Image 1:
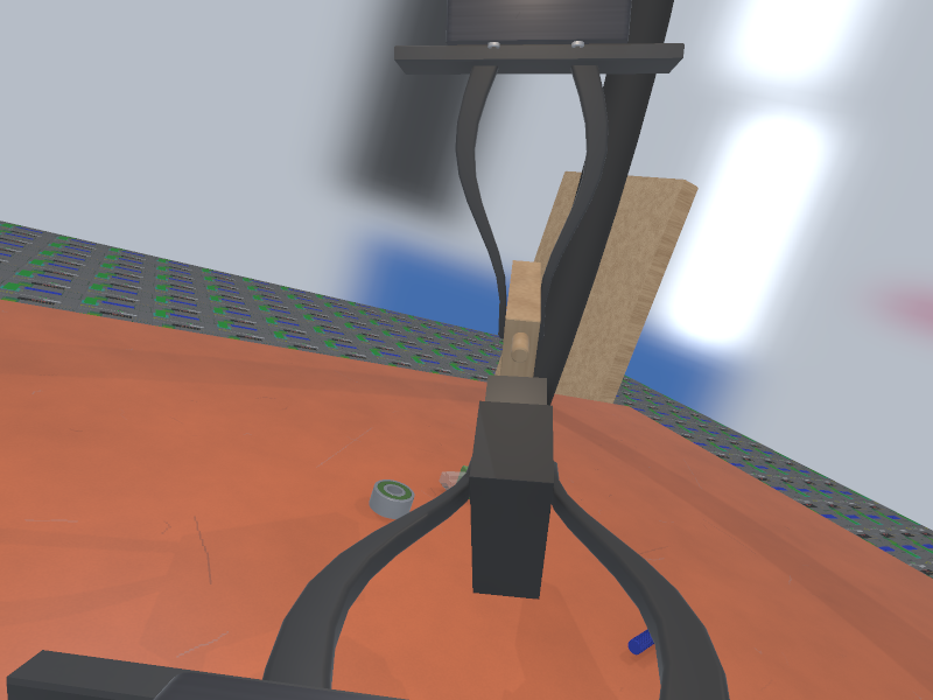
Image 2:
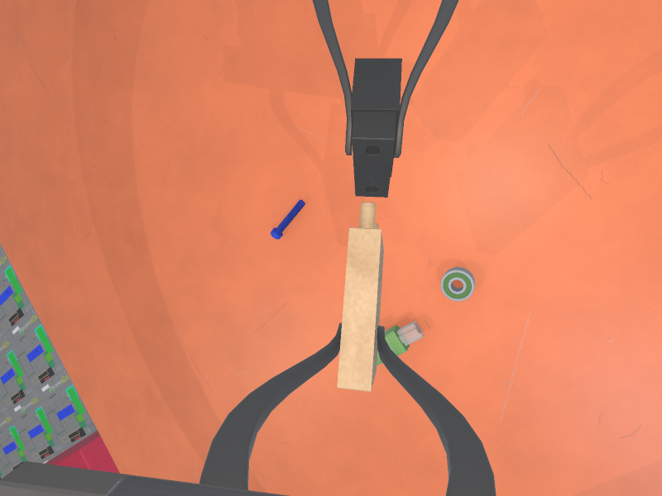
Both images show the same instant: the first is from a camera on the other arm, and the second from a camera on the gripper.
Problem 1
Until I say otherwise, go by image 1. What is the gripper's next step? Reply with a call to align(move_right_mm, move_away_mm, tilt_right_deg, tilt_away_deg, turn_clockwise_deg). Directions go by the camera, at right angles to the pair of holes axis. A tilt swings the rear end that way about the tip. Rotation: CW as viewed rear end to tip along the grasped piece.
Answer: align(0.6, -2.5, 0, -9, 3)
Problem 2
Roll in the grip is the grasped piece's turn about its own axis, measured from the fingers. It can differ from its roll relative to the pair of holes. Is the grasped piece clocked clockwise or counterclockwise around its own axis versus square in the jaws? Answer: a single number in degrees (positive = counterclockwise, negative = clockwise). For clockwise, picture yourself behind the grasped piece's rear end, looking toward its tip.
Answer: +3
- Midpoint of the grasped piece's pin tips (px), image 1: (514, 398)
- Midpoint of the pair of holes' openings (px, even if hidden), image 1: (514, 436)
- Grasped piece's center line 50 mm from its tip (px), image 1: (519, 337)
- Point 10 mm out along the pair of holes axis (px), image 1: (515, 416)
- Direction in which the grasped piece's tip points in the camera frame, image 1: [-0.12, 0.49, -0.86]
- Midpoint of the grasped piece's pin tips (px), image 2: (370, 214)
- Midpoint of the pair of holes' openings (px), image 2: (372, 172)
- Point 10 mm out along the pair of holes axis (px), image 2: (371, 189)
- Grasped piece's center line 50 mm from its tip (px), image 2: (363, 316)
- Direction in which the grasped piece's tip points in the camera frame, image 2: [0.08, -0.98, 0.15]
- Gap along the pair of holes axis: 22.3 mm
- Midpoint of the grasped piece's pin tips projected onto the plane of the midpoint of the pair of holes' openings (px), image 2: (373, 174)
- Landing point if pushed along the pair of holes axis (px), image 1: (512, 441)
